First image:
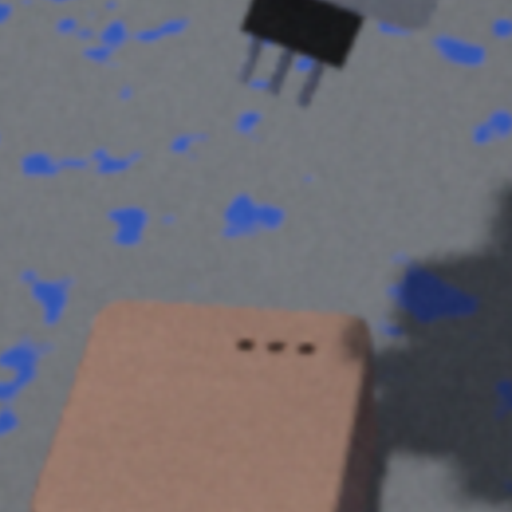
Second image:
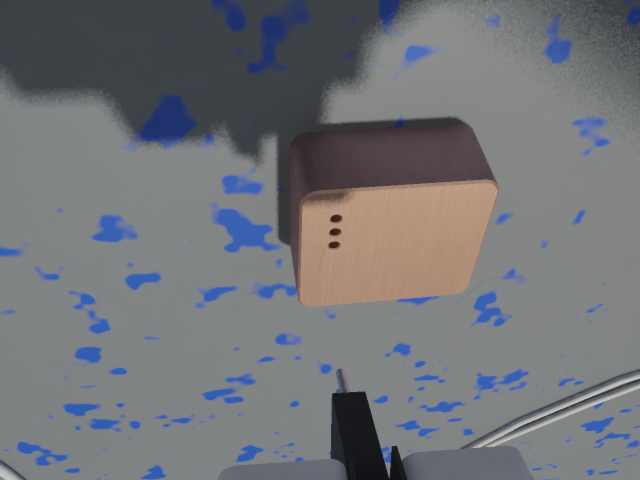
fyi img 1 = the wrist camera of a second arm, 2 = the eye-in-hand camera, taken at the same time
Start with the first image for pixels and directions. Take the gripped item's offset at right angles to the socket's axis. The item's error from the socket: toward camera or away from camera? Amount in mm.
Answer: Away from camera, 3.8 mm.
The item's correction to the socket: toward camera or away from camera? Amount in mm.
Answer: Toward camera, 3.8 mm.
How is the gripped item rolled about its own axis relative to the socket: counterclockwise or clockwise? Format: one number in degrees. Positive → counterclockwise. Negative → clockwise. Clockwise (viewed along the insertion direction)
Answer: -1
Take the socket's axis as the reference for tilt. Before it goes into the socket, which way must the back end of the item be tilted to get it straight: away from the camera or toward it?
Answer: The back end must be tilted 4° away from the camera.
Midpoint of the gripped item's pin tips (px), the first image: [272, 91]
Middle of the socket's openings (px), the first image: [276, 345]
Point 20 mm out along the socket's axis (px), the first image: [263, 208]
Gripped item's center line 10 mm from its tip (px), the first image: [302, 20]
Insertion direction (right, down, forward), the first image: [0.08, 0.85, 0.53]
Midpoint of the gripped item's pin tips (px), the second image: [340, 392]
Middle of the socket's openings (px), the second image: [335, 232]
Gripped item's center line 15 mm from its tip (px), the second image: [356, 466]
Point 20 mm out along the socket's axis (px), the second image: [353, 323]
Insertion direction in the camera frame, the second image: [-0.13, -0.73, 0.67]
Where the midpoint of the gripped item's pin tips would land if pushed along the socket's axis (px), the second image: [312, 229]
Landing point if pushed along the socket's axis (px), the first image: [293, 321]
